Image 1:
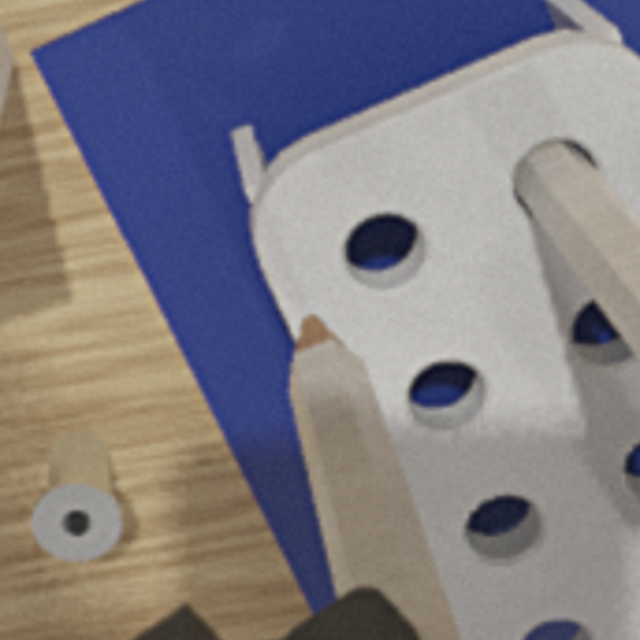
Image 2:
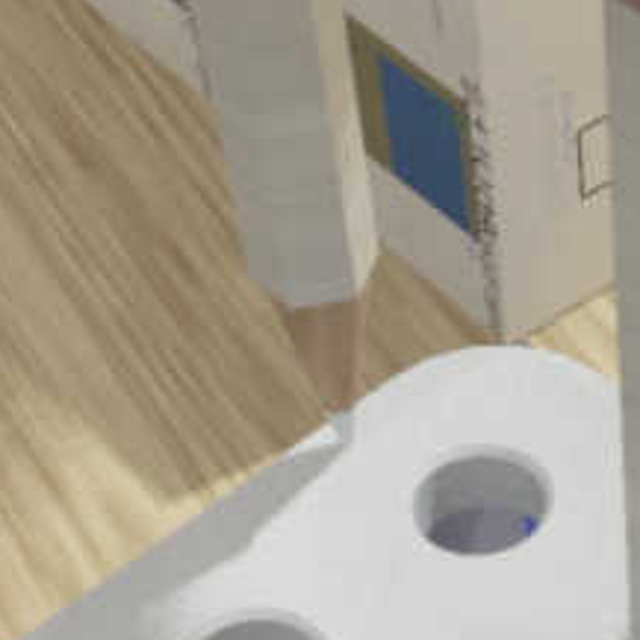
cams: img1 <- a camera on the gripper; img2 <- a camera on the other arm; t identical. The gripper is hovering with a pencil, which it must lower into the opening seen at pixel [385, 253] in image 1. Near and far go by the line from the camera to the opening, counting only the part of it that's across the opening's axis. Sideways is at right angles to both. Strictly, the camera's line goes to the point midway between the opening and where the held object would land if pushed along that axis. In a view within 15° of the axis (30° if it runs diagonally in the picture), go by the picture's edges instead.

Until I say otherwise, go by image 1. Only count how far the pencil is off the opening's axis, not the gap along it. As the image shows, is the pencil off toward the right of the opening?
No
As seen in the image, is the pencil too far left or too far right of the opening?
Too far left
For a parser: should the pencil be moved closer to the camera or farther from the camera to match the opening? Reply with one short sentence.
It should be moved closer to the camera.
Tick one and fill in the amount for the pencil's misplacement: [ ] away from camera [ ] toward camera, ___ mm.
Away from camera, 4.1 mm
